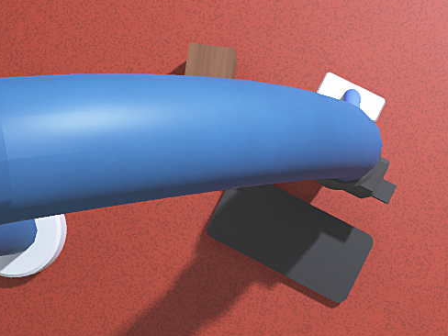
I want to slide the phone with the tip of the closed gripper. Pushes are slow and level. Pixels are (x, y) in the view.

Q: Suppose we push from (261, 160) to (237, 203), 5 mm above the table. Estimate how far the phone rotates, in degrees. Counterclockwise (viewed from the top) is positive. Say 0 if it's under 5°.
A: 21
